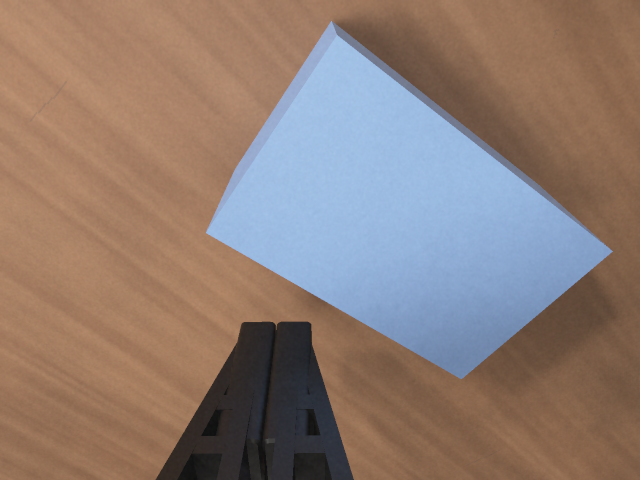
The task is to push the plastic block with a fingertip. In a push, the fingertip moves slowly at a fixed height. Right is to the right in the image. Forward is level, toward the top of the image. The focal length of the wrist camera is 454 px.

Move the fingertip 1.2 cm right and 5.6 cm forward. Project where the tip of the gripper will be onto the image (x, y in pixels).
(333, 107)

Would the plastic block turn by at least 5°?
Yes.

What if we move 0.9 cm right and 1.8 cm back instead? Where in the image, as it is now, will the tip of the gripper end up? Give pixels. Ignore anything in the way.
(316, 401)

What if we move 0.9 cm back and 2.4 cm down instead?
(285, 314)
